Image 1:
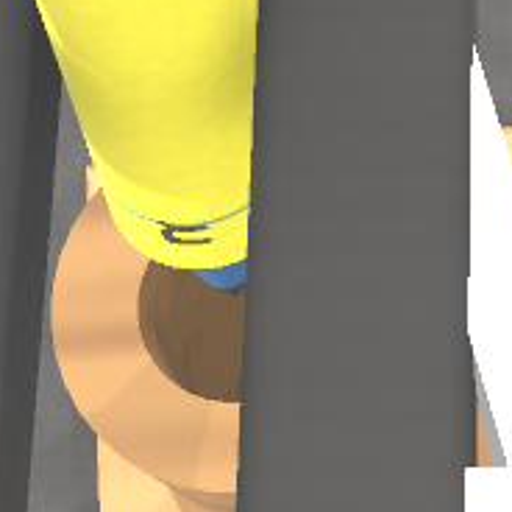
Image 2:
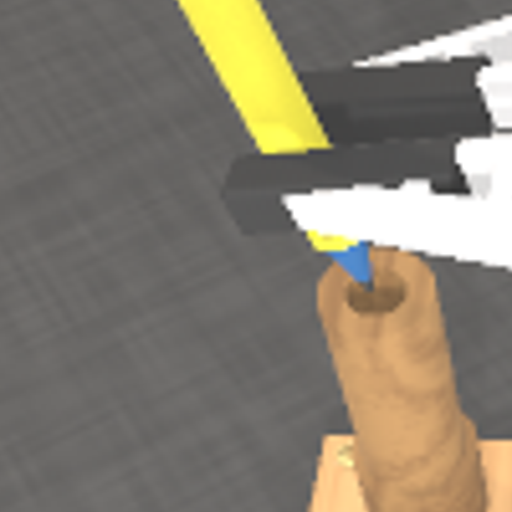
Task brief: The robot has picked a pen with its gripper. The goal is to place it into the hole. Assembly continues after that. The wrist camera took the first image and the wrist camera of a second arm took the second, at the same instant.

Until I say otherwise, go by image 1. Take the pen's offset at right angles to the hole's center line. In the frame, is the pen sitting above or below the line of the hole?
Above
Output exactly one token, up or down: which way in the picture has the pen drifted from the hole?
up
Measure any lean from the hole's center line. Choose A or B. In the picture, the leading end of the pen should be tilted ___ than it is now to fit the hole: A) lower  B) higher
B
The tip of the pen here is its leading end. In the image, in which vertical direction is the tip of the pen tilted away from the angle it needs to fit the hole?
Down
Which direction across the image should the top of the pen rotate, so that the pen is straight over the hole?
Left
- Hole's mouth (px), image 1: [234, 303]
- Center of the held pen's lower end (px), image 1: [233, 288]
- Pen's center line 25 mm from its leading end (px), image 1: [167, 49]
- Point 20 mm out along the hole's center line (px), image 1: [163, 221]
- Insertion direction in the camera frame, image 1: [0.06, 0.29, 0.96]
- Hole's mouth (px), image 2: [376, 292]
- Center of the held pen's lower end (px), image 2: [371, 290]
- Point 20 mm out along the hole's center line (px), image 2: [352, 197]
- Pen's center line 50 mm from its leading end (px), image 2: [225, 13]
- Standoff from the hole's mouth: 0.2 mm
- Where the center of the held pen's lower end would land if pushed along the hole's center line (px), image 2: [371, 291]
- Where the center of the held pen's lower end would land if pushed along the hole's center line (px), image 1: [234, 289]
